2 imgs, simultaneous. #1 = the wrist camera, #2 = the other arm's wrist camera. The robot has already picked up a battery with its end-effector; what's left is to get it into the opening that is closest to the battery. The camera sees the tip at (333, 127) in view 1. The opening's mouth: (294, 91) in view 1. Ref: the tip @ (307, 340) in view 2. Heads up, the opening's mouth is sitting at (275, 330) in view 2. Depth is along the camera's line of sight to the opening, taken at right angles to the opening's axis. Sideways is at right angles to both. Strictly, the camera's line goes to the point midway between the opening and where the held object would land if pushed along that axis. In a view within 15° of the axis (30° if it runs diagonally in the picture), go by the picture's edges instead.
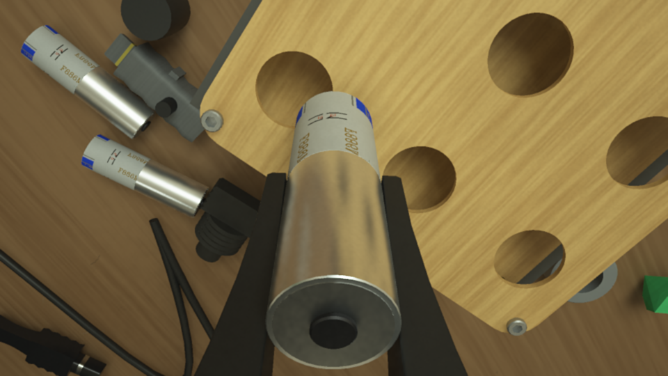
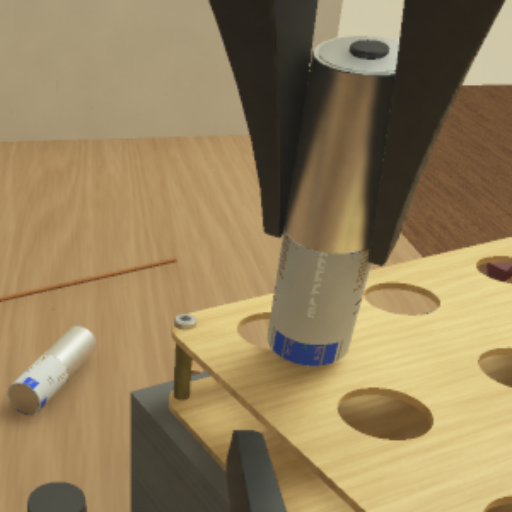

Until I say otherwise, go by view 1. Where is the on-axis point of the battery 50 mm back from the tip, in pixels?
(333, 244)
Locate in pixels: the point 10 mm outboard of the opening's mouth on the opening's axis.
(288, 100)
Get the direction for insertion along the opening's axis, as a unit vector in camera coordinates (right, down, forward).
[0.07, -0.42, 0.90]
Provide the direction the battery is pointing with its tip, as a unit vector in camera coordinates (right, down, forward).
[0.00, -0.55, 0.84]
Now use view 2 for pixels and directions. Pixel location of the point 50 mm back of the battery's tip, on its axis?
(347, 154)
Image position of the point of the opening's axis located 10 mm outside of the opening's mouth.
(280, 297)
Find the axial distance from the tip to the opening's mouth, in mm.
4 mm
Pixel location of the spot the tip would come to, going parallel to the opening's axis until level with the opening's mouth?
(305, 354)
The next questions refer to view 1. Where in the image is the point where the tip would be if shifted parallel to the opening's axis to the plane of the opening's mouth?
(334, 122)
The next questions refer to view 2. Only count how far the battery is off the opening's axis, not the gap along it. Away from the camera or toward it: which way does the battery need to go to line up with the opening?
away
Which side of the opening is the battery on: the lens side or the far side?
the lens side
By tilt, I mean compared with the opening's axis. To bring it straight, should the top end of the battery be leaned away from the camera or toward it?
Lean it 8.7 degrees away from the camera.
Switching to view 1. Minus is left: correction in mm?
-14 mm
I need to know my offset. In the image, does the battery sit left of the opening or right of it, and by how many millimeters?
Right of it, 14 mm
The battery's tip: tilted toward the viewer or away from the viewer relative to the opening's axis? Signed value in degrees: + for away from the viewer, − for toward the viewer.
-6.0
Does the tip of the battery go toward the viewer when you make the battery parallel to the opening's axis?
No
